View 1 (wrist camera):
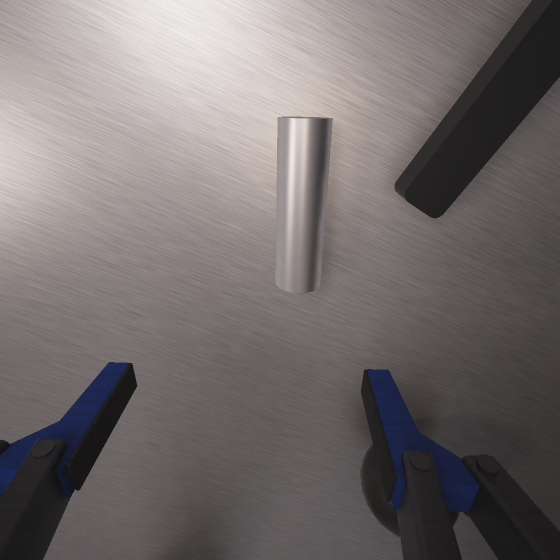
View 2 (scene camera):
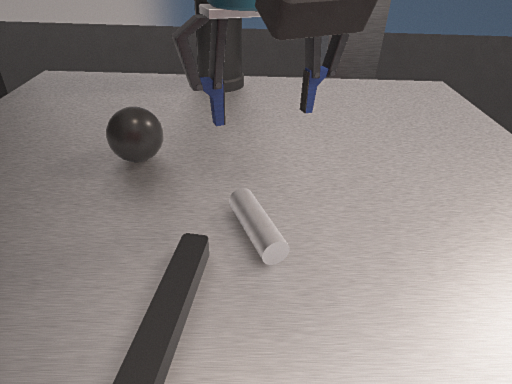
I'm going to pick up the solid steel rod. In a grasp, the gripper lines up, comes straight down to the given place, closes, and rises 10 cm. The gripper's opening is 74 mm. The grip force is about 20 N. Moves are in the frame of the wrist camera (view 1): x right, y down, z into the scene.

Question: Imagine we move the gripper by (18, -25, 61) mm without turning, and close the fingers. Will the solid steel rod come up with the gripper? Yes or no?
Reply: No

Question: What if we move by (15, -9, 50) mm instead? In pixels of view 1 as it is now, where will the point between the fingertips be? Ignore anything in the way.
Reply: (289, 327)

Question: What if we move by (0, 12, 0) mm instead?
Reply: (247, 414)

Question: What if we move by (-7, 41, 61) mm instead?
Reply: (245, 425)

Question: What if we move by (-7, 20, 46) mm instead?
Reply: (242, 393)
